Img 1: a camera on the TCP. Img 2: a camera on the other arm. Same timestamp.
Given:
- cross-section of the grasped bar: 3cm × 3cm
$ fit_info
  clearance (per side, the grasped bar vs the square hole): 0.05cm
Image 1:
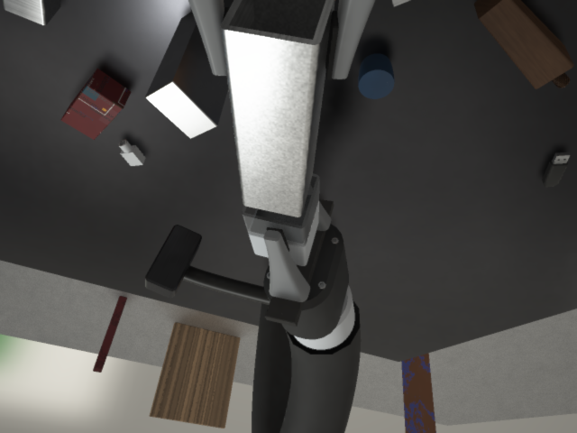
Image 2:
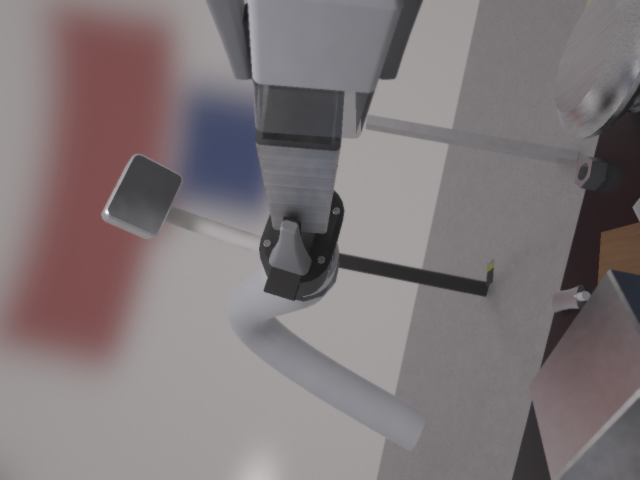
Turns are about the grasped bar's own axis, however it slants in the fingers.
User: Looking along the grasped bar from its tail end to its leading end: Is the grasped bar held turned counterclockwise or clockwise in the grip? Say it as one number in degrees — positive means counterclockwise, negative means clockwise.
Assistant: -13
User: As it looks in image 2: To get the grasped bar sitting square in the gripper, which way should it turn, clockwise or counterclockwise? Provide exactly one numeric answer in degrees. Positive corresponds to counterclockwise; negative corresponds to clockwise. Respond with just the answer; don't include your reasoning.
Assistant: -13
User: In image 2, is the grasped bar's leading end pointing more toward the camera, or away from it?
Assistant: toward
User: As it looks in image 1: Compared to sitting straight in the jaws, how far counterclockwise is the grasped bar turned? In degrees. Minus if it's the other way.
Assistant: -13
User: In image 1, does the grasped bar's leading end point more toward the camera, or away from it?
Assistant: away
